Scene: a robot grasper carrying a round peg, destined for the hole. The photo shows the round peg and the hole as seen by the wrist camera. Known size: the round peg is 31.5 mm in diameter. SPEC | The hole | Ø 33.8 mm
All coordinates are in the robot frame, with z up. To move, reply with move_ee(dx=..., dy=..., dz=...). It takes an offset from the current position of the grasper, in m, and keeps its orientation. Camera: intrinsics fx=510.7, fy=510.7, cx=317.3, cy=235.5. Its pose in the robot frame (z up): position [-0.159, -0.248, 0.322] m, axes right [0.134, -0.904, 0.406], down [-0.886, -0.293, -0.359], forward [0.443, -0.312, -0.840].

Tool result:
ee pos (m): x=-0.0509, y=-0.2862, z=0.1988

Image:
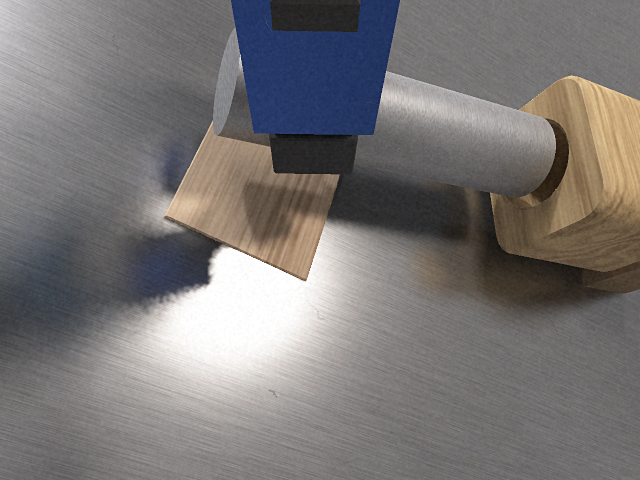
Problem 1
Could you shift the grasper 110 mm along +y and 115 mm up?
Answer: move_ee(dx=0.0000, dy=0.1100, dz=0.1150)

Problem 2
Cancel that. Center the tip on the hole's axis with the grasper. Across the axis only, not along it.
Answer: move_ee(dx=0.0000, dy=0.0000, dz=-0.0029)
